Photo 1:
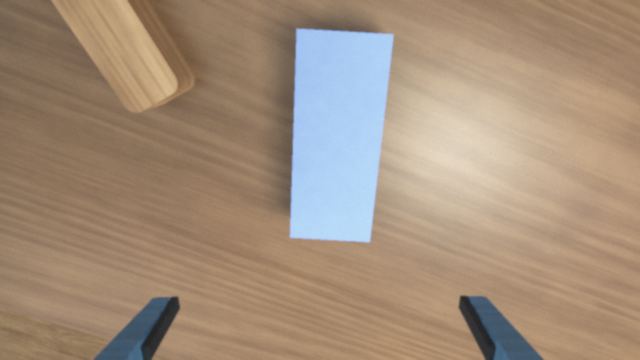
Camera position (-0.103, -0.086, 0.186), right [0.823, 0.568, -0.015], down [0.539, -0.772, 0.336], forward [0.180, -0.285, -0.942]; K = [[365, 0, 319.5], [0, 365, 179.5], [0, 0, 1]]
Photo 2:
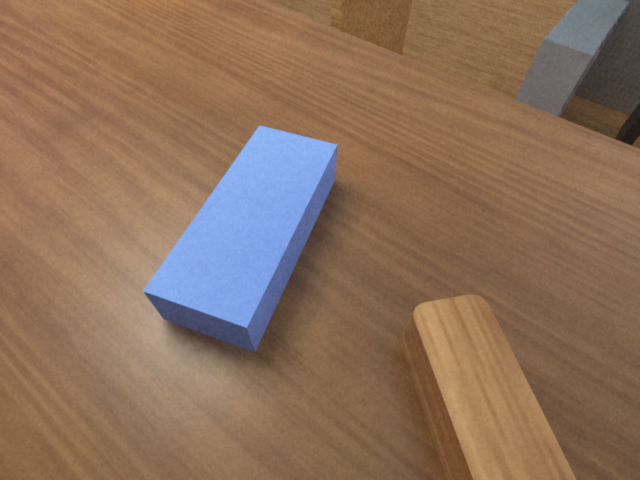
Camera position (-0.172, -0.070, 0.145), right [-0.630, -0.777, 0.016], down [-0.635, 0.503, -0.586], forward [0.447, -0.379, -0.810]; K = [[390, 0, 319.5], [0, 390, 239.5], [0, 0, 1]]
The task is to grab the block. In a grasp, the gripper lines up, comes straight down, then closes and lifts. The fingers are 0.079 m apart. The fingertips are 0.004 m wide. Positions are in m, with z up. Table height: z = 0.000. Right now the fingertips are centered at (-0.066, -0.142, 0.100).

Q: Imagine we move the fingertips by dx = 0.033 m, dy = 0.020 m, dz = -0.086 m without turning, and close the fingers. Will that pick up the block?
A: No

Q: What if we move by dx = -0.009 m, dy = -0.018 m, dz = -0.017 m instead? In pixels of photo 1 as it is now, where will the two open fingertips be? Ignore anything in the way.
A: (151, 293) and (385, 292)

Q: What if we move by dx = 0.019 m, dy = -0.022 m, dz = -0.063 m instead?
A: (244, 264) and (411, 264)

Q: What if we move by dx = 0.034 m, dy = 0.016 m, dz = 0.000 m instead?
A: (310, 321) and (586, 321)

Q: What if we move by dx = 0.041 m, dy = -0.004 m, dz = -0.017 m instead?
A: (295, 333) and (521, 333)

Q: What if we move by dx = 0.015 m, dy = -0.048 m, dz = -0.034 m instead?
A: (188, 344) and (378, 344)

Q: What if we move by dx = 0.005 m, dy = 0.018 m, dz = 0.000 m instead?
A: (226, 266) and (517, 265)

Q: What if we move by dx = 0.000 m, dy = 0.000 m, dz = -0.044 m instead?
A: (221, 229) and (420, 228)
